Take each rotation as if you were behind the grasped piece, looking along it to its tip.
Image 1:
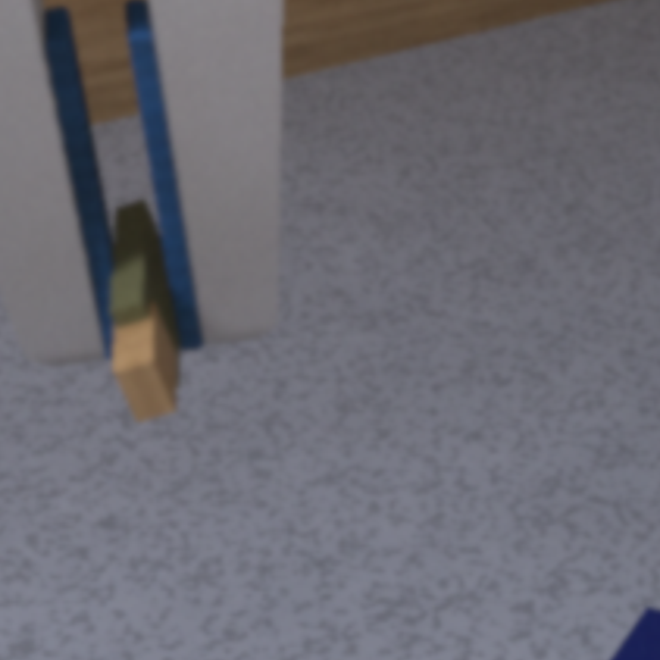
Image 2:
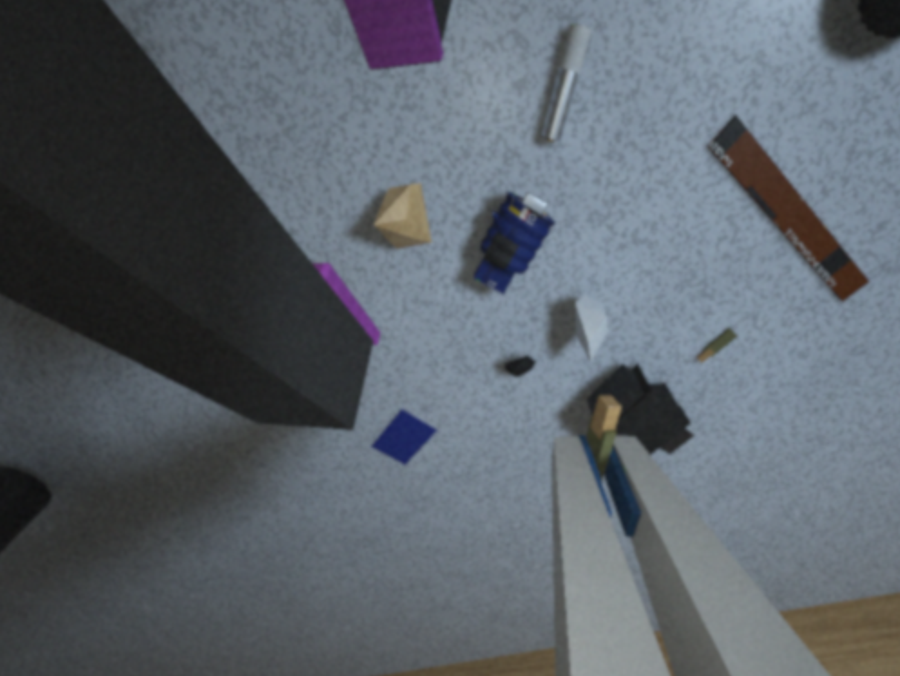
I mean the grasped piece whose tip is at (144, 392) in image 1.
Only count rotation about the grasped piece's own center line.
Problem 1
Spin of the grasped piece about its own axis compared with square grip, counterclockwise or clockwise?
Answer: clockwise
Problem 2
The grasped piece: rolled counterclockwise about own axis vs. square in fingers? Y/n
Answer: no
